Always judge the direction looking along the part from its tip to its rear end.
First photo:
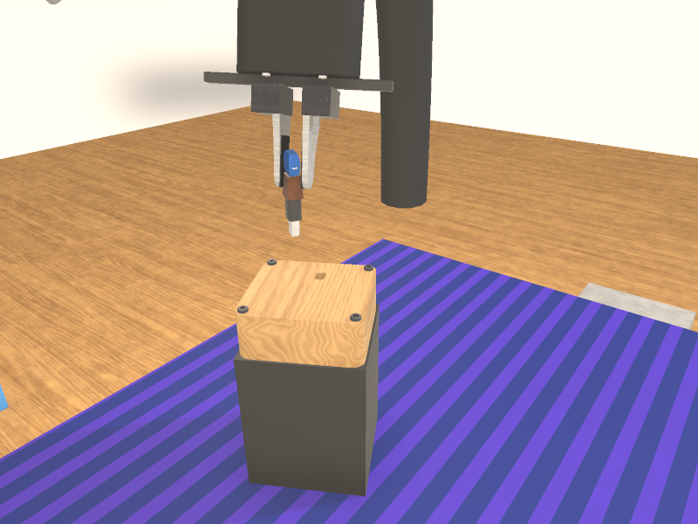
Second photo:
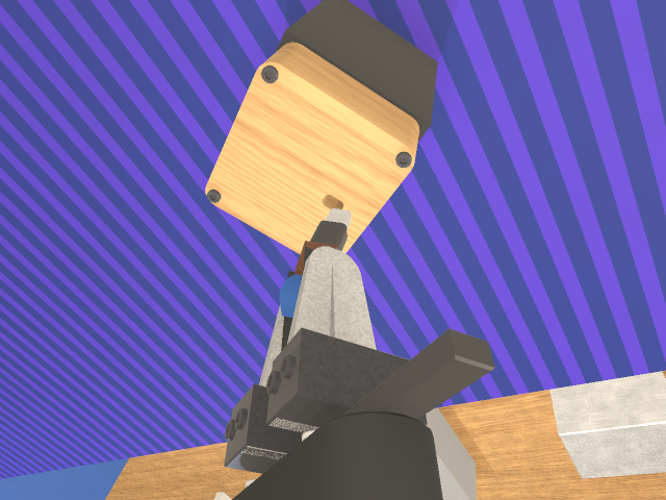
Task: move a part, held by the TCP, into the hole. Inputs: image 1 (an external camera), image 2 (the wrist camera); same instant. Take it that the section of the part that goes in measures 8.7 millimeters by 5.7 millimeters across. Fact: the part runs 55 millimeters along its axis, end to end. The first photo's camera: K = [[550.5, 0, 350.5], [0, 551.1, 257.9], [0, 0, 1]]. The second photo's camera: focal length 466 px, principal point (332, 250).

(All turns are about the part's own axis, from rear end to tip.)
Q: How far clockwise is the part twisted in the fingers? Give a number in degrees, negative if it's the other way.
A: 31
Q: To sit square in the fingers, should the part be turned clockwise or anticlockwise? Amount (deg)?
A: 31 degrees anticlockwise
